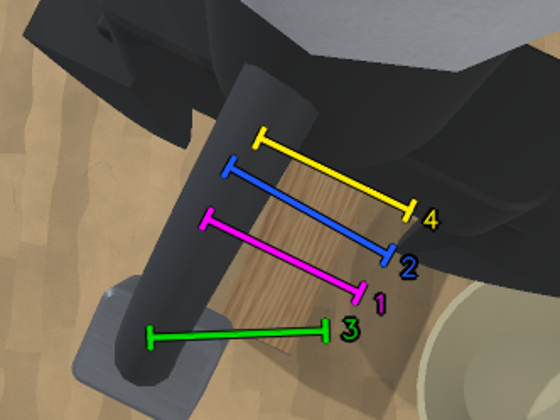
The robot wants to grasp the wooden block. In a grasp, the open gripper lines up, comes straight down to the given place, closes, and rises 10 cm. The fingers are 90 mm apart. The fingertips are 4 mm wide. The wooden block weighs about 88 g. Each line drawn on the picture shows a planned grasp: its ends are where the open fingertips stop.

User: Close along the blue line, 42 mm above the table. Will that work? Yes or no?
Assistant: No
